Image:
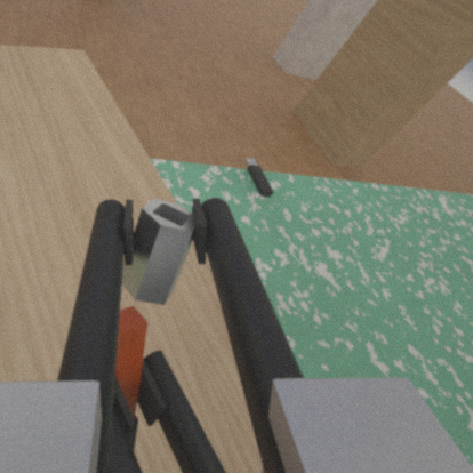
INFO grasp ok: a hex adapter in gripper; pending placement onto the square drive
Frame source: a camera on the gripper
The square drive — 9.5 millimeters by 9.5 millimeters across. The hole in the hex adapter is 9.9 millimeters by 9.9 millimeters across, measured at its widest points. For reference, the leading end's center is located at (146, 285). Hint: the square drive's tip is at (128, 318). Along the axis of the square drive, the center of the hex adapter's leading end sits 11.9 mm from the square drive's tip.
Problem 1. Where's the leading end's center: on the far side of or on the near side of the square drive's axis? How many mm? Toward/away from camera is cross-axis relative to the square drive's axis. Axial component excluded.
Far side, 2.0 mm
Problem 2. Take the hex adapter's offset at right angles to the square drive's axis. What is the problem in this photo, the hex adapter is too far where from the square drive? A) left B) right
B
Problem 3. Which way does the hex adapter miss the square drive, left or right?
right
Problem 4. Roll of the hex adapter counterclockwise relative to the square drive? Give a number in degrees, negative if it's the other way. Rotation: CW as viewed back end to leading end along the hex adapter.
33.2
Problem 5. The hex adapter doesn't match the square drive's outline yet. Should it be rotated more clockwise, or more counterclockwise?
It should be rotated more clockwise.
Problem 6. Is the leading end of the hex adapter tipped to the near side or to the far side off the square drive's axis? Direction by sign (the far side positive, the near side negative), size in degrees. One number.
1.6
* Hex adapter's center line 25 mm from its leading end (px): (169, 219)
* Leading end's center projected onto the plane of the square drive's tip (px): (142, 316)
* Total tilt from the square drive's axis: 10.3 degrees
